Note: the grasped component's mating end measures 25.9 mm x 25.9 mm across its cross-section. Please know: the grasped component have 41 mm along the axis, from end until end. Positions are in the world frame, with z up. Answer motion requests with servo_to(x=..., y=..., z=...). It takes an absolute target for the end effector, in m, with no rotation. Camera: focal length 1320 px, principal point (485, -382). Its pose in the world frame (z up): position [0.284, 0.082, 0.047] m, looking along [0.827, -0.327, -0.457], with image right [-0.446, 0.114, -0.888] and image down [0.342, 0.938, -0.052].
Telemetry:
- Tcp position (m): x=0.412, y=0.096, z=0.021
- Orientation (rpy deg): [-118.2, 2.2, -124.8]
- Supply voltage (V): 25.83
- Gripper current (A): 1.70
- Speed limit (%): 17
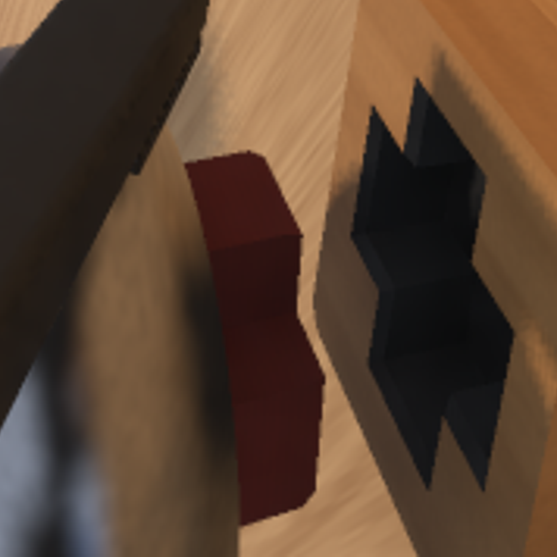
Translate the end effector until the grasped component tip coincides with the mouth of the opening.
servo_to(x=0.402, y=0.094, z=0.011)
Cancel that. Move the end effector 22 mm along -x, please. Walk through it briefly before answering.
Now at x=0.412, y=0.096, z=0.021
Move by x=-0.022, y=0.000, z=0.000
x: 0.412 - 0.022 = 0.390
y: 0.096 + 0.000 = 0.096
z: 0.021 + 0.000 = 0.021
Answer: servo_to(x=0.390, y=0.096, z=0.021)
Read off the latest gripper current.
1.70 A
